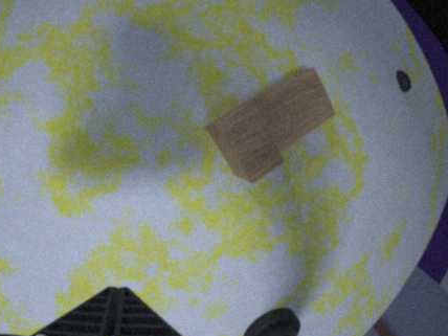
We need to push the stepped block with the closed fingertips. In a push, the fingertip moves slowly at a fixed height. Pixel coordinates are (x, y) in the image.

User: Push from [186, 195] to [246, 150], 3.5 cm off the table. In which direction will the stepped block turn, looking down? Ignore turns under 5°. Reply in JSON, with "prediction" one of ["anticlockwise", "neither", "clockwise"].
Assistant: {"prediction": "neither"}
